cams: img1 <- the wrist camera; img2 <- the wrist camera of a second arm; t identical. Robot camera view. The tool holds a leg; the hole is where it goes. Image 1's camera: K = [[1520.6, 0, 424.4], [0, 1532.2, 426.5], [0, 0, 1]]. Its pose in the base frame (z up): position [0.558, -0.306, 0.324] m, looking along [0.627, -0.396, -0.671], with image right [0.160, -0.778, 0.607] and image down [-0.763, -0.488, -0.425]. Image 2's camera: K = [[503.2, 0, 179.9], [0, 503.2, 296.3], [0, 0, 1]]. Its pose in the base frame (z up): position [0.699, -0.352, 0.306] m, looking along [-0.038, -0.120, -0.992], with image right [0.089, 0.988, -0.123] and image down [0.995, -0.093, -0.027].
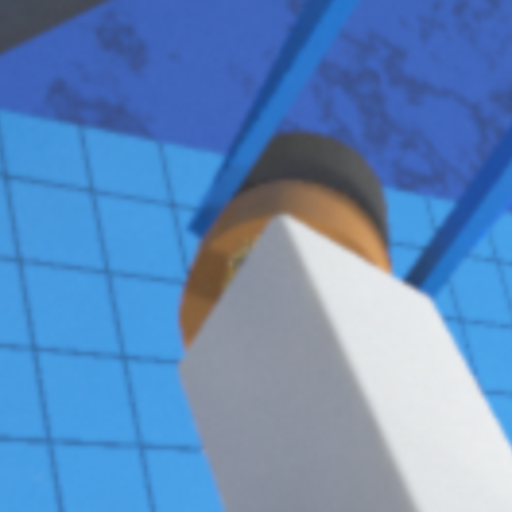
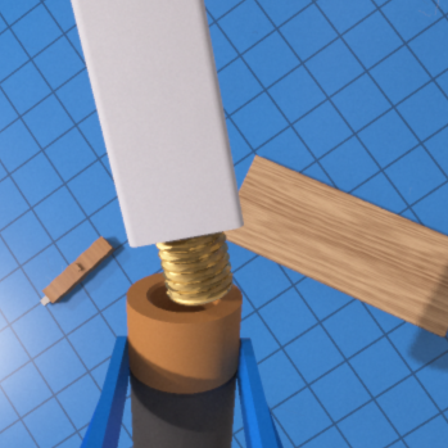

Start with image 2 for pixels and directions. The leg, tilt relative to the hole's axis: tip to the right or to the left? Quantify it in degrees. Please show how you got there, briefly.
Tip at (200,288)
50 mm back along its center line: (153,58)
If it were straight, that would be at (208,51)
The difference has a component of 54.6 px to the left
At about 5.33 px/mm, that's 54.6 / 5.33 = 10.2 mm
Its back end leans asin(10.2 / 50) = 12° that way, so its tip points to the right
Final answer: Right, 12°
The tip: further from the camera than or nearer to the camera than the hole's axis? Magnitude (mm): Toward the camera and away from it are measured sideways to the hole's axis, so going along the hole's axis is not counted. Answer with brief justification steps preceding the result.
Image 2: tip at (200,288), hole at (184,294)
Image 1: tip at (282,283), hole at (286,321)
Let g be the gap along the axis, d the offset away from image 2's camera, and s the offset to the right in image 2
s ≈ 4.0 mm
In image 2 it looks 1.4 mm out along the axis: 0.89 g + 0.45 d - 0.01 s = 1.4
In image 1 it looks -4.7 mm out along the axis: 0.33 g + 0.85 d - 0.41 s = -4.7
Solving: g = 4.3 mm, d = -5.3 mm
Final answer: Nearer, 5.3 mm
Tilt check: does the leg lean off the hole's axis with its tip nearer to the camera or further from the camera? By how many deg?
Further, 4°
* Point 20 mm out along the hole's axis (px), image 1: (278,374)
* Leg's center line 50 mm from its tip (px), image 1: (360,460)
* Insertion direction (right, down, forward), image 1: [-0.04, -0.39, 0.92]
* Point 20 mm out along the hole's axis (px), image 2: (185,216)
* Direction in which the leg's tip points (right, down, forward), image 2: [0.20, 0.84, 0.50]
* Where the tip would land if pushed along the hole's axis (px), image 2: (200,304)
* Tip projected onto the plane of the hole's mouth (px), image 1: (283,273)
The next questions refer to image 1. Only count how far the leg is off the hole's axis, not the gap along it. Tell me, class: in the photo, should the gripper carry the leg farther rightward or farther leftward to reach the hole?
It should carry it farther rightward.
